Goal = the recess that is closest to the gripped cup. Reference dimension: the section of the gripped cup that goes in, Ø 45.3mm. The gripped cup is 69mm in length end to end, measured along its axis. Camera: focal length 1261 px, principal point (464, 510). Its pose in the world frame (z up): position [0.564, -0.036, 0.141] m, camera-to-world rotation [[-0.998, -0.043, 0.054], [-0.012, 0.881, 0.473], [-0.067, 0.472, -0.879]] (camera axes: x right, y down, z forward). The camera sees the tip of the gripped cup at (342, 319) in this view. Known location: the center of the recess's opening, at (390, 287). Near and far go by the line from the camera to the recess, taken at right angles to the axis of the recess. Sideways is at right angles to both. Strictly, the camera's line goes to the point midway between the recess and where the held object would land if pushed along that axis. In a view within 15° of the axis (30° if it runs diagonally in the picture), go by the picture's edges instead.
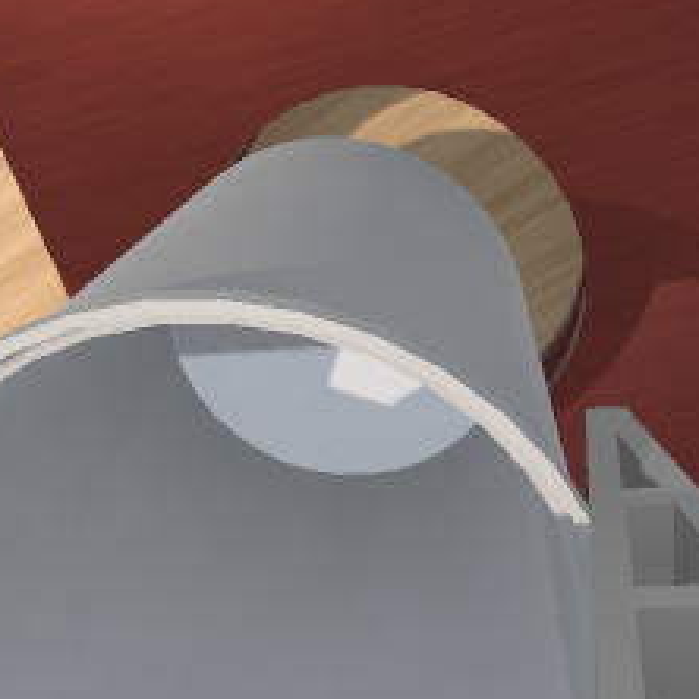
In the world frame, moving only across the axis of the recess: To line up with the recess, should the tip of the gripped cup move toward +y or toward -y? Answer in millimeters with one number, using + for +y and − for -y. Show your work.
Move to the right ≈ 4.1 mm, along [-0.92, 0.38, 0.00]
Move away from the viewer ≈ -2.0 mm, along [0.38, 0.92, 0.00]
y: 4.1 × 0.38 + -2.0 × 0.92 = -0.3 mm
=> -0.3
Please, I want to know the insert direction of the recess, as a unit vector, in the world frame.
[0.00, 0.00, -1.00]
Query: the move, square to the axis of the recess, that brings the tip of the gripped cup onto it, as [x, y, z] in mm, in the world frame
[-4.6, -0.3, 0.0]
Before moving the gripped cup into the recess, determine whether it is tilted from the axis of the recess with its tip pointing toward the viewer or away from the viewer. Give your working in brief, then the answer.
If it were straight, the gripped cup would be seen about 22° from end-on
It's seen about 24° from end-on
Its back end leans 24 - 22 = 2° away from the viewer, so its tip points toward the viewer
=> Toward
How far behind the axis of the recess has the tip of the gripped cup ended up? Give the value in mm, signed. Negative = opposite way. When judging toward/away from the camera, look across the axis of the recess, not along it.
+2.0
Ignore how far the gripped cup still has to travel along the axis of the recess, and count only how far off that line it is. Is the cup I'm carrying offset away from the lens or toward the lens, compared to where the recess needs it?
It's offset away from the lens.
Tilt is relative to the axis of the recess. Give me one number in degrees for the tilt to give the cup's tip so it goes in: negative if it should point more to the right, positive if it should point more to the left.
-3°
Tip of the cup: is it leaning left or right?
Left.
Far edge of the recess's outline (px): (324, 447)
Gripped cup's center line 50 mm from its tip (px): (277, 531)
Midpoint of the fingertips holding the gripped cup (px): (294, 464)
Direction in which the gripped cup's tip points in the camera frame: [0.04, -0.51, 0.86]
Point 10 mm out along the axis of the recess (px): (381, 313)
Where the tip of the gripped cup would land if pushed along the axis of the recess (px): (356, 288)
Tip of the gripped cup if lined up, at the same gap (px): (379, 319)
